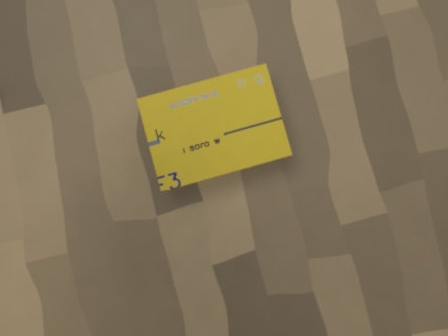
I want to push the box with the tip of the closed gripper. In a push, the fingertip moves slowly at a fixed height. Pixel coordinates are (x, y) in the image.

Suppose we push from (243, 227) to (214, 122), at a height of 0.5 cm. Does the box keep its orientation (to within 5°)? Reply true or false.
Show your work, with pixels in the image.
In the image, it goes mostly up.
The center of mass is at (215, 128).
The push's line passes through the center of mass.
Pushing up, through the center of mass, slides it with almost no turn.
Answer: true
